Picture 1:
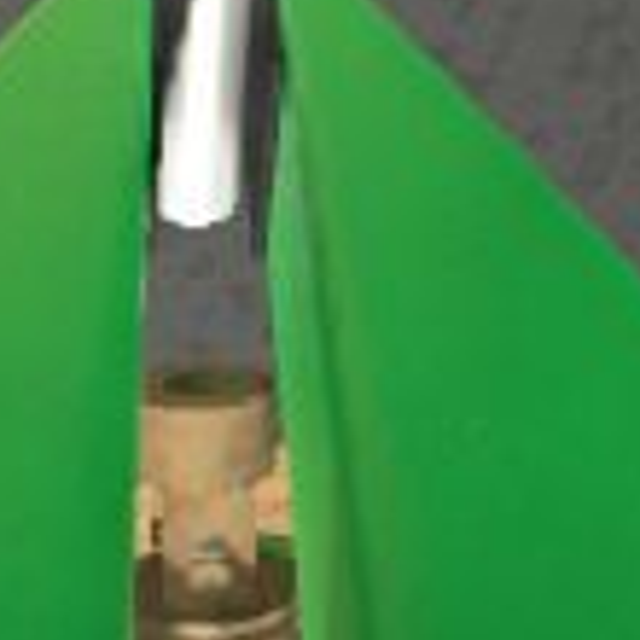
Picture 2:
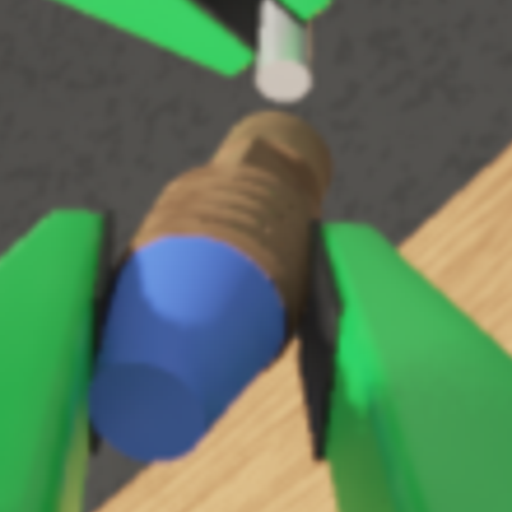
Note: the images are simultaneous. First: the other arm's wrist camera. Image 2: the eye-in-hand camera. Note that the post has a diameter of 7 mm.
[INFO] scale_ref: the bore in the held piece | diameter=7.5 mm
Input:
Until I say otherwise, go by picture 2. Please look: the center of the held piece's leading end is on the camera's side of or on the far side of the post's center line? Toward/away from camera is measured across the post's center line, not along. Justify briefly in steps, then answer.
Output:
Picture 2: leading end at (278, 163), post at (283, 80)
Picture 1: leading end at (202, 383), post at (194, 201)
Let g be the gap along the axis, d the offset away from picture 2's camera, and s the offset to the right in picture 2
s ≈ 0.1 mm
In picture 2 it looks 9.9 mm out along the axis: 0.63 g + 0.77 d = 9.9
In picture 1 it looks 16.8 mm out along the axis: 0.84 g - 0.34 d - 0.41 s = 16.8
Solving: g = 19.0 mm, d = -2.7 mm
Answer: camera's side
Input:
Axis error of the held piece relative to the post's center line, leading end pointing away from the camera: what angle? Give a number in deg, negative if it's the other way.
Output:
18
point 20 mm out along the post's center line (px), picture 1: (179, 380)
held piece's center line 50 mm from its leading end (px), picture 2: (150, 405)
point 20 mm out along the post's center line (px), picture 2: (275, 186)
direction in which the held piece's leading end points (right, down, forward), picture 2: [0.31, -0.45, 0.83]
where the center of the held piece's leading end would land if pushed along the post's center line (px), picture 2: (285, 64)
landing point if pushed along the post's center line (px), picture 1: (217, 213)
